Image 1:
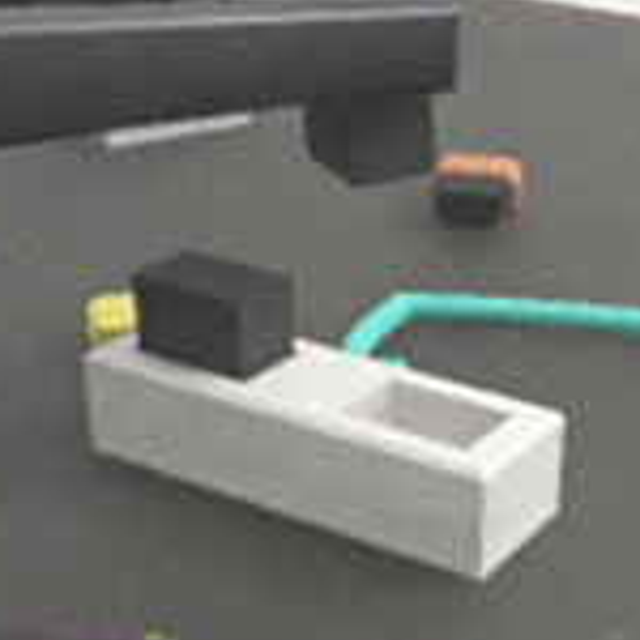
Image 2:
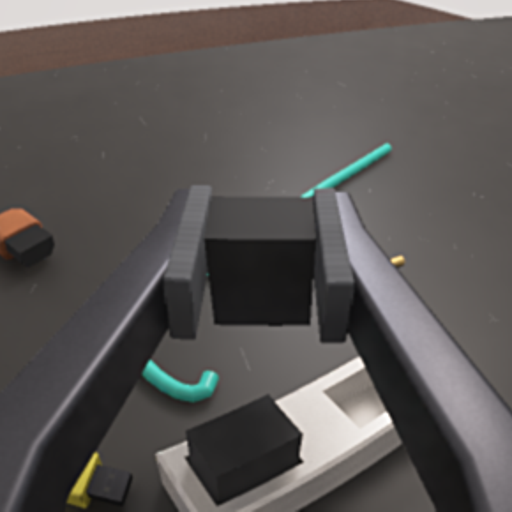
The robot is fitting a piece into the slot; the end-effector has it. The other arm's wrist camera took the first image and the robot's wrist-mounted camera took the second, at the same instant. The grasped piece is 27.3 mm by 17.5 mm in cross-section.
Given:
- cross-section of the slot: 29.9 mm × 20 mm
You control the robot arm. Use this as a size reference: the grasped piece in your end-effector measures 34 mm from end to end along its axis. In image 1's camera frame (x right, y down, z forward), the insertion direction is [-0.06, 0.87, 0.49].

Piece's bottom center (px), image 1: (371, 165)
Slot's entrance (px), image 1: (427, 412)
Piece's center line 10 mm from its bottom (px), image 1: (366, 116)
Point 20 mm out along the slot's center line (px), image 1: (429, 317)
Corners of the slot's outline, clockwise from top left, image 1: (333, 412), (390, 376), (518, 413), (467, 452)
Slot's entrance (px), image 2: (374, 389)
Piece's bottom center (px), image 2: (262, 303)
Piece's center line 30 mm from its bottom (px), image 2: (261, 228)
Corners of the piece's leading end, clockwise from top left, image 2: (219, 282), (307, 282), (310, 325), (214, 325)
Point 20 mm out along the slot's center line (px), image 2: (384, 352)
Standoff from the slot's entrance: 37.8 mm
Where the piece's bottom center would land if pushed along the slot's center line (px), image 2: (259, 380)
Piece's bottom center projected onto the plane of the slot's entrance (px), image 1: (371, 336)

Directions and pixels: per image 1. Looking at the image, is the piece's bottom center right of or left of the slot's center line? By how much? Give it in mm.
Left, 11.5 mm

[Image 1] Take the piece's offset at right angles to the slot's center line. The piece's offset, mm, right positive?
-11.5 mm

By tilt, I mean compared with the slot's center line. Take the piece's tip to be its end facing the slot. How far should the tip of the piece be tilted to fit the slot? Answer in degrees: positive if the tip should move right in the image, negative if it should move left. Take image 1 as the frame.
-6°

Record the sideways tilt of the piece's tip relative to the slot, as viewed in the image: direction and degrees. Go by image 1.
Right, 6°

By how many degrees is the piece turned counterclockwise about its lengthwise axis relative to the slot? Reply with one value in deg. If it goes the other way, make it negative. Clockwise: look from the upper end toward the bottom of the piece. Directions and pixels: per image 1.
-34

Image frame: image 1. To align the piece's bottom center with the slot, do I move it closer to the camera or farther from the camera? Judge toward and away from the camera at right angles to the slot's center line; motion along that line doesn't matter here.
Closer

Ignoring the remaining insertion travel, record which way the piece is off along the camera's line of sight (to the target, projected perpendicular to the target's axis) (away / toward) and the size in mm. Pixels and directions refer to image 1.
Away, 37.4 mm
